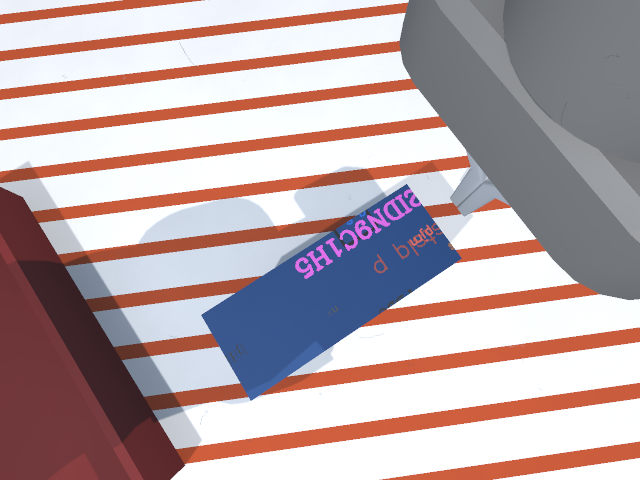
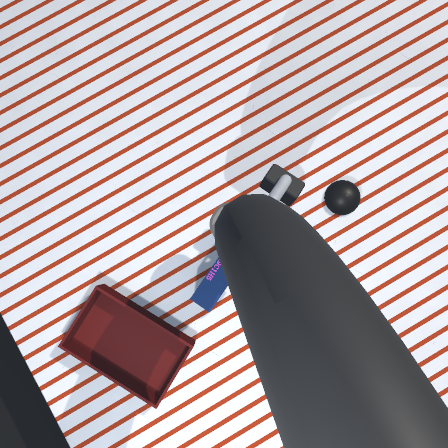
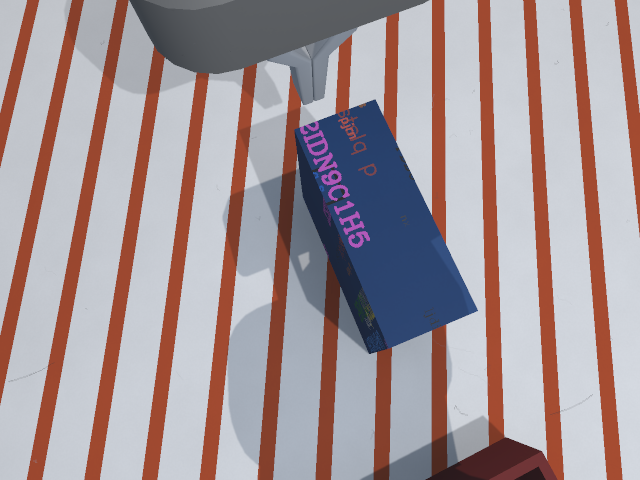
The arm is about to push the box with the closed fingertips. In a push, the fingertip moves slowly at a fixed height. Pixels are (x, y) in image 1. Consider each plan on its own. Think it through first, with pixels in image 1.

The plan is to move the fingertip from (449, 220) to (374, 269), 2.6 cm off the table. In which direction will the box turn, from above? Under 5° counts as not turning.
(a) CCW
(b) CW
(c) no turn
Center of mass: (331, 296)
The line of the push goes through the center of mass.
That leaves almost no lever to turn it.
Answer: c

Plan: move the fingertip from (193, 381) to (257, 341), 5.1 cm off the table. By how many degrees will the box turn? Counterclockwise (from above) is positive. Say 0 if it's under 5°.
Center of mass: (331, 296)
The line of the push goes through the center of mass.
That leaves almost no lever to turn it.
Answer: 0
